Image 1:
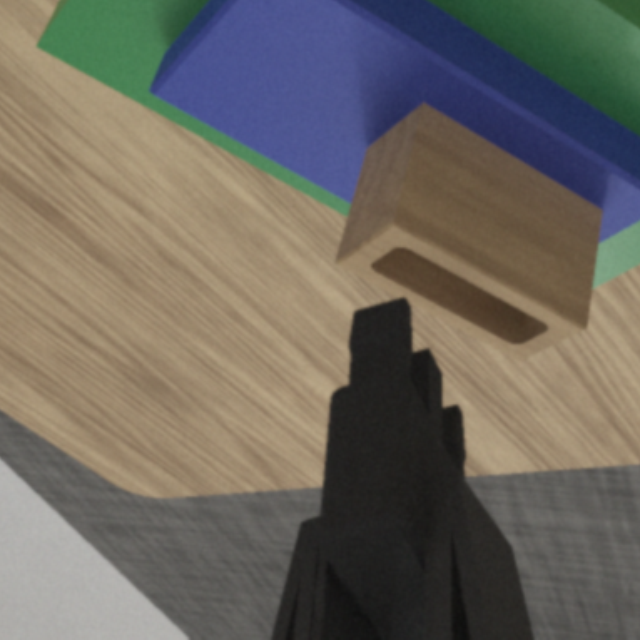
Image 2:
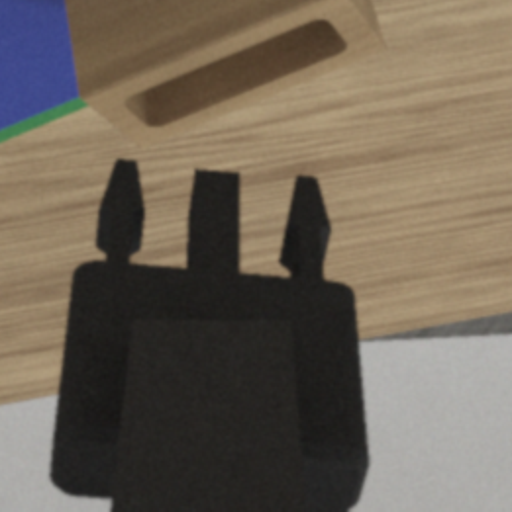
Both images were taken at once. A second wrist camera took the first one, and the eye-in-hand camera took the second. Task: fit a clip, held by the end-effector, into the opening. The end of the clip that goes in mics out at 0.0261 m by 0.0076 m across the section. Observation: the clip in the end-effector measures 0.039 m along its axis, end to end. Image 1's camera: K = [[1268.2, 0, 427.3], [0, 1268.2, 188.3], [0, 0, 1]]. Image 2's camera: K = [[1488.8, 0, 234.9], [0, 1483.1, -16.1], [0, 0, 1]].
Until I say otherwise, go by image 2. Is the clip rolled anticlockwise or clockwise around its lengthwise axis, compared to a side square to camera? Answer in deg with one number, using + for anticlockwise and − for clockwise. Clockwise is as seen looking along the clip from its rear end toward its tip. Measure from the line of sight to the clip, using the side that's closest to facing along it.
-6
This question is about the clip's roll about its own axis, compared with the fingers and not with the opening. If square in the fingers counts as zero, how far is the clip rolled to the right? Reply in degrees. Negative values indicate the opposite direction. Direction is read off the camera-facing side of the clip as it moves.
+7
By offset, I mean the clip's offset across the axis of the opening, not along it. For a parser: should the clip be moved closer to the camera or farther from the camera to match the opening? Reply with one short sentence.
It should be moved closer to the camera.
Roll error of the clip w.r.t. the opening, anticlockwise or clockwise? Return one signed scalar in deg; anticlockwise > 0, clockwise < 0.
-34
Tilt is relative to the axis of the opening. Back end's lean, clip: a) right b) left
b
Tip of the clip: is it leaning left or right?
Right.
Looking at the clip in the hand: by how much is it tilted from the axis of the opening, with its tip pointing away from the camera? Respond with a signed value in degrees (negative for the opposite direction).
+19
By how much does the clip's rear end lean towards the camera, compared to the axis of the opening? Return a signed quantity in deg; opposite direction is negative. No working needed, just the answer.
+19
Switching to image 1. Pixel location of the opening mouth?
(460, 297)
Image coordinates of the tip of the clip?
(409, 365)
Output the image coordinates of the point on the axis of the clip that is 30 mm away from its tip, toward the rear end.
(407, 543)
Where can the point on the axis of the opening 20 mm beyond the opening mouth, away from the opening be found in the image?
(435, 422)
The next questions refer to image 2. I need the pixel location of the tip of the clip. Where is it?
(213, 191)
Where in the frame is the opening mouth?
(235, 75)
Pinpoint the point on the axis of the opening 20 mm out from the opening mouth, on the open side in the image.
(268, 221)
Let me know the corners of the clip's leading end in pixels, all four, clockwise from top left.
(115, 157), (318, 176), (308, 223), (110, 205)
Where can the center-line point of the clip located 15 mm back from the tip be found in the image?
(212, 287)
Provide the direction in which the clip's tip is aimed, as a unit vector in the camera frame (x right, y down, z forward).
[0.00, -0.58, 0.81]
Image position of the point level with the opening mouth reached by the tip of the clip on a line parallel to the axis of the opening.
(193, 92)
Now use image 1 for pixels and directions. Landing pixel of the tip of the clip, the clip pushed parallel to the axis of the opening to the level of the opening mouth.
(428, 280)
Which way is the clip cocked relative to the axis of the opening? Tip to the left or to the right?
Left
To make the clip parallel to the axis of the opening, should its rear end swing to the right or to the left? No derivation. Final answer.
Left
